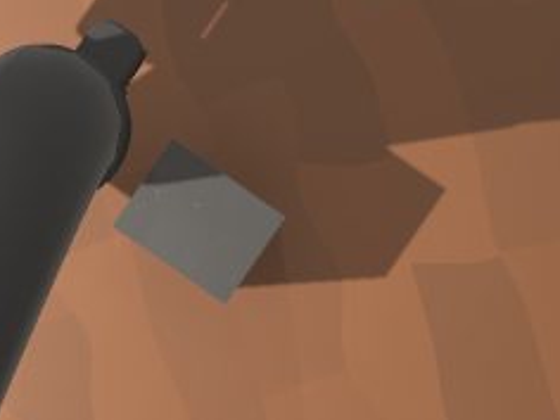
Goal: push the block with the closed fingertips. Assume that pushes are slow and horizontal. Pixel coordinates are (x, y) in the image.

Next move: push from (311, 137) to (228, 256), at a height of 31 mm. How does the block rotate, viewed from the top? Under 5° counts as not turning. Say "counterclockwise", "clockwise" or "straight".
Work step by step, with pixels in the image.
In the image, it goes mostly down.
The center of mass is at (198, 217).
The push's line passes right of the center of mass.
Pushing down, right of the center of mass, turns it clockwise.
Answer: clockwise
